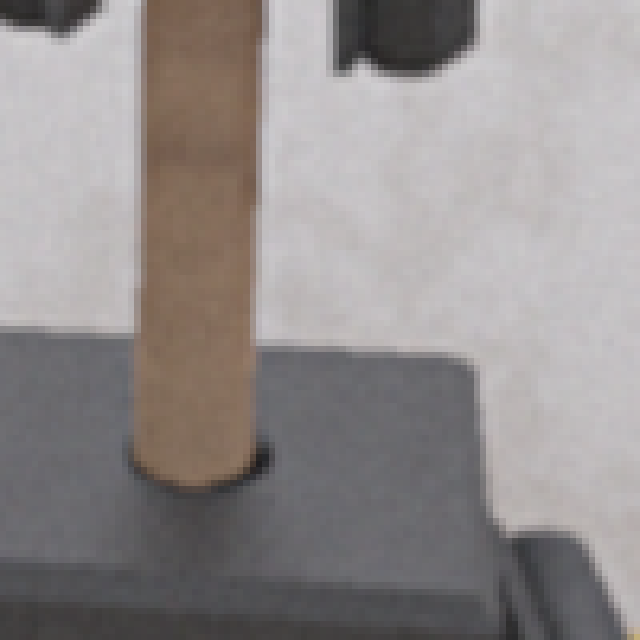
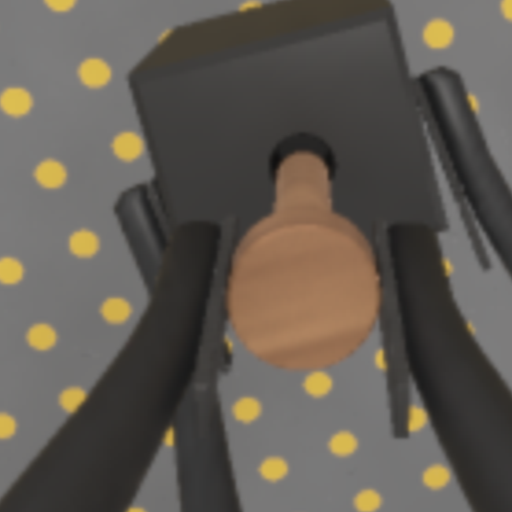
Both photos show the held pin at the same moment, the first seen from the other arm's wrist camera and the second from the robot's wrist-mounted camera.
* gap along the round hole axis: 0.2 mm
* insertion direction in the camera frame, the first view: [-0.03, 0.94, 0.33]
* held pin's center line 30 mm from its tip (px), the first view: (202, 73)
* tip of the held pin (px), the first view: (192, 459)
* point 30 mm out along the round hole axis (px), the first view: (208, 68)

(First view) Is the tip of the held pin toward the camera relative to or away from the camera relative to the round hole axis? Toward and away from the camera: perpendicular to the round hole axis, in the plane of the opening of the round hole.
toward

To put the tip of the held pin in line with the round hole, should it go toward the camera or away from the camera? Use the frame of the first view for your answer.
away
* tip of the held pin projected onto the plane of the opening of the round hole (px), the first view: (192, 462)
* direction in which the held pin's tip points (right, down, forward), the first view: [-0.04, 0.94, 0.35]
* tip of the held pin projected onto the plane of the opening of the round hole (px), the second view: (302, 175)
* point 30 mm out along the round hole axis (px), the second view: (300, 225)
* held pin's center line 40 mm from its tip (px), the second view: (303, 270)
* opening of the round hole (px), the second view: (302, 166)
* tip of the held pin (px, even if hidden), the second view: (302, 176)
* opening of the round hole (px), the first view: (199, 452)
